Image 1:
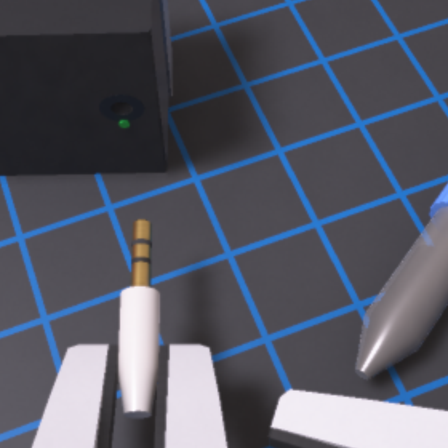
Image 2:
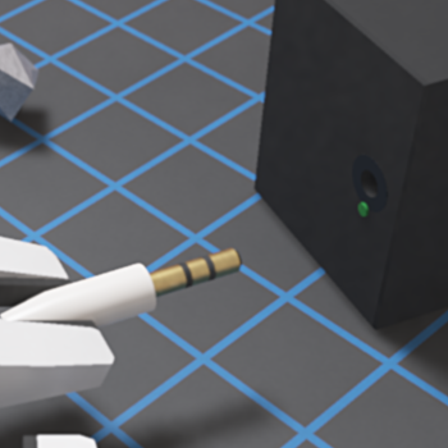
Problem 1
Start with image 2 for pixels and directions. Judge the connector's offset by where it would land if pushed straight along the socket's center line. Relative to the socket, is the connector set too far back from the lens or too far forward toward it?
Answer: Too far forward toward the lens, 1.2 mm.
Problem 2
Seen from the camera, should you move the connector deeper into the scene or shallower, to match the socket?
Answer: Deeper
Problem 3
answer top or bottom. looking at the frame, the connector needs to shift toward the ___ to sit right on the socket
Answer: top
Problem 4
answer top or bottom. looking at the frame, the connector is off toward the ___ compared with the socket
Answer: bottom
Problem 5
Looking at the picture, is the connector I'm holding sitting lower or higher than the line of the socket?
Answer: lower
